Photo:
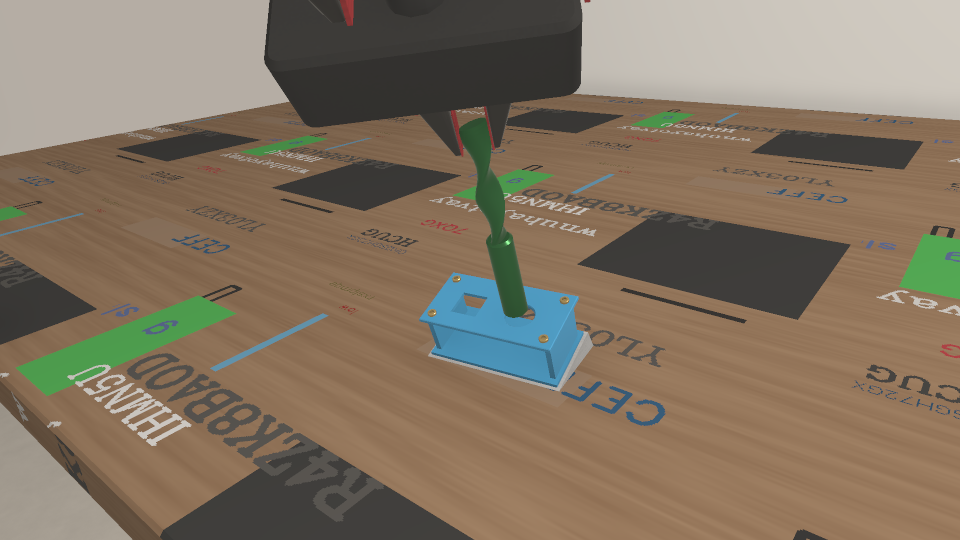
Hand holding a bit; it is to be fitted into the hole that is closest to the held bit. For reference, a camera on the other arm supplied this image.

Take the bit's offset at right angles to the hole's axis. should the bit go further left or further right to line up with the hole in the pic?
further right
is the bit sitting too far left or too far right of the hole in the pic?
too far left
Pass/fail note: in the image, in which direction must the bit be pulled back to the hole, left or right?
Right
